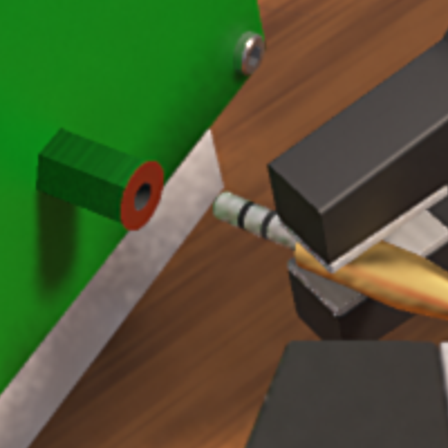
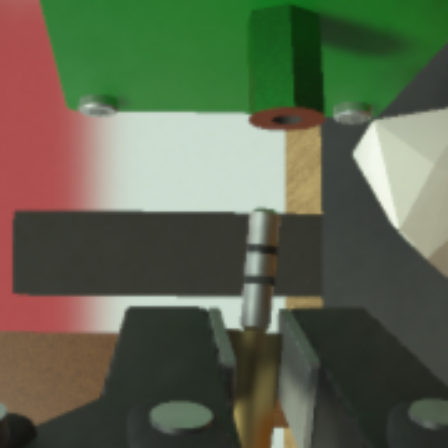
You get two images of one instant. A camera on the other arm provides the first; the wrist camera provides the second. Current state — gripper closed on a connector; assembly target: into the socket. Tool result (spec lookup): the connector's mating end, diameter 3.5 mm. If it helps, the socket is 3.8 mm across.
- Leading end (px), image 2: [265, 209]
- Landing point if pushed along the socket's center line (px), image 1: [142, 174]
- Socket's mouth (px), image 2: [286, 119]
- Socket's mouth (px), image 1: [142, 196]
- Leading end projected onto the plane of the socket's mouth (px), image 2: [263, 116]
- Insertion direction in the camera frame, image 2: [0.01, -1.00, 0.09]
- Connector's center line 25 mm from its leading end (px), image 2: [244, 425]
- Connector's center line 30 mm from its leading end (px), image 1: [425, 288]
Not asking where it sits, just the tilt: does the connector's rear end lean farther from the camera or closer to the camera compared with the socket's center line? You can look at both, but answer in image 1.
Closer
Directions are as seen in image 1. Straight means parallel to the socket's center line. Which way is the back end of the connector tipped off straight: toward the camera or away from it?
The back end is tipped toward the camera.
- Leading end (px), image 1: [219, 204]
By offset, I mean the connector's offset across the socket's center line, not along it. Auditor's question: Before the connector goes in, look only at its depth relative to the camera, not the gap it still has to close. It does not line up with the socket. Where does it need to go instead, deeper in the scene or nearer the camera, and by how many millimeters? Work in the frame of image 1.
Deeper in the scene, 2.0 mm
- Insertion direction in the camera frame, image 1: [-0.88, -0.35, 0.32]
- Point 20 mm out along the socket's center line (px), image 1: [278, 249]
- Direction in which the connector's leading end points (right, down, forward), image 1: [-0.83, -0.36, 0.43]
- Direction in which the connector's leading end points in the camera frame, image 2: [0.10, -1.00, 0.01]
